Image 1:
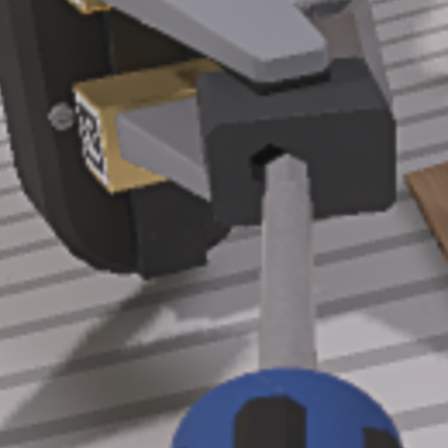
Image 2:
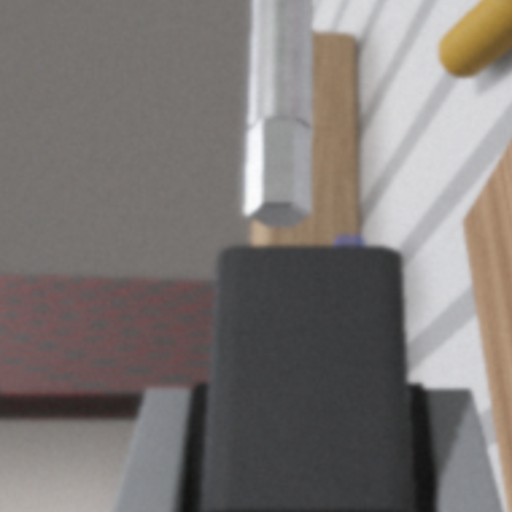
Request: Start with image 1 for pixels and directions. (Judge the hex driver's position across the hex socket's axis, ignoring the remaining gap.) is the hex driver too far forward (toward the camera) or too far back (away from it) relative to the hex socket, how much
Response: too far forward, 1.9 mm

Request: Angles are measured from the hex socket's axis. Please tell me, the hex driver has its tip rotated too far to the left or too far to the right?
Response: Too far to the right.

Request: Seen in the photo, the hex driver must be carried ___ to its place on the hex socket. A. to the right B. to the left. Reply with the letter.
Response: B

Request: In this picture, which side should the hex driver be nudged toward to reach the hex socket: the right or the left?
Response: It should be nudged toward the left.
